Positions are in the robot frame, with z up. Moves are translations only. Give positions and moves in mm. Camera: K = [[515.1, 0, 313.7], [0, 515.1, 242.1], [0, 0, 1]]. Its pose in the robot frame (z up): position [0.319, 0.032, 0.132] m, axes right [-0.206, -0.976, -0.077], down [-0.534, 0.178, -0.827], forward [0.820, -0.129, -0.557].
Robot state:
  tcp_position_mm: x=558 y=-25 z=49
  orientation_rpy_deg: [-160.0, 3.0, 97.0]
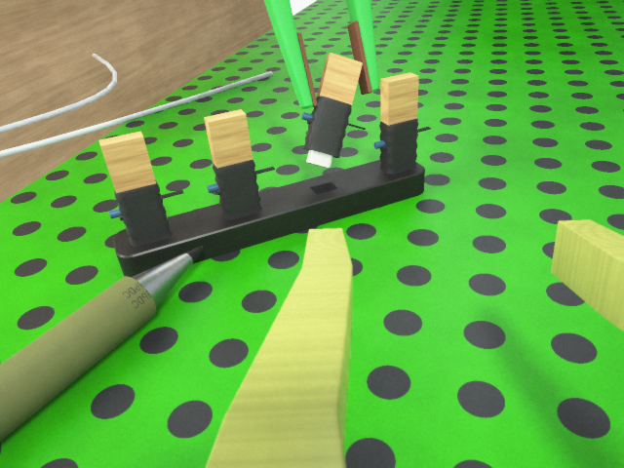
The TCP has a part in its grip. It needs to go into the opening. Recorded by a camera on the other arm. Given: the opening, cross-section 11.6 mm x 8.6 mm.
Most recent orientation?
[-160.0, 3.0, 97.0]
